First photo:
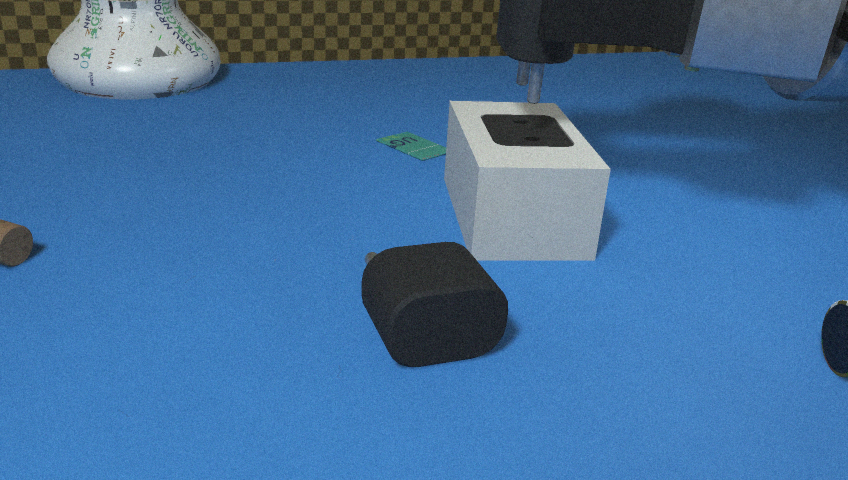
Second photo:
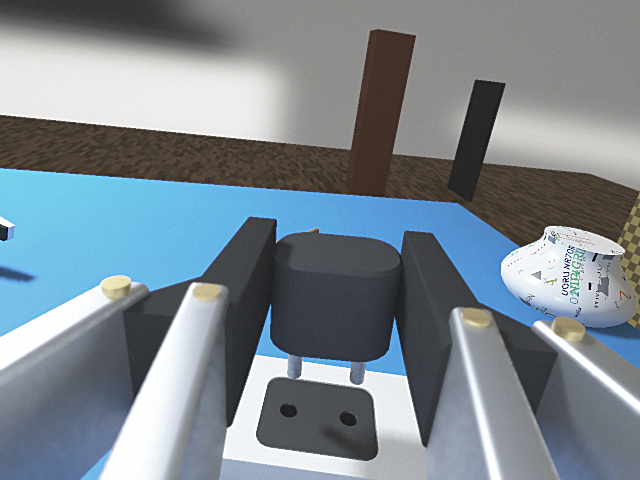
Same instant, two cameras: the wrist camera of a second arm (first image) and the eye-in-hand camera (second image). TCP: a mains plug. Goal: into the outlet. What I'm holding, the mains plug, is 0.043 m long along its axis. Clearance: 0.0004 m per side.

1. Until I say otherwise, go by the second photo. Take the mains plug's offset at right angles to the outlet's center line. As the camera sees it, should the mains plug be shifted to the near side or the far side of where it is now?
the near side

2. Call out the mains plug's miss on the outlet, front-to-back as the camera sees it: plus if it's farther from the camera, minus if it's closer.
+1 mm

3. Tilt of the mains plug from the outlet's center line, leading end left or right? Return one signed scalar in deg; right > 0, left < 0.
3
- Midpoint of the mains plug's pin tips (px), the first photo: (527, 92)
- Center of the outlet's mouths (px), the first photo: (525, 129)
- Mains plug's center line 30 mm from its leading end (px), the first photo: (538, 8)
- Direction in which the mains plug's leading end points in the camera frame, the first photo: [-0.06, 0.87, 0.49]
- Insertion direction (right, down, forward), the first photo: [-0.06, 0.89, 0.45]
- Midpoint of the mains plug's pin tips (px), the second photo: (325, 378)
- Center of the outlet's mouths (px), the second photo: (319, 414)
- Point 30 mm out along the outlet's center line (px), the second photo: (332, 336)
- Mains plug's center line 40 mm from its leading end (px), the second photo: (337, 260)
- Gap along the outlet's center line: 14 mm
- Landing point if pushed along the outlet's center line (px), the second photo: (319, 411)
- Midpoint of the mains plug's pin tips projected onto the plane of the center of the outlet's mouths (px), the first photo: (523, 129)

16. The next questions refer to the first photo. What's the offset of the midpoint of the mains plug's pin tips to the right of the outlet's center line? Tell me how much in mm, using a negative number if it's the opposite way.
-1

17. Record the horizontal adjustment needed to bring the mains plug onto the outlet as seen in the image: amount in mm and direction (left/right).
1 mm right
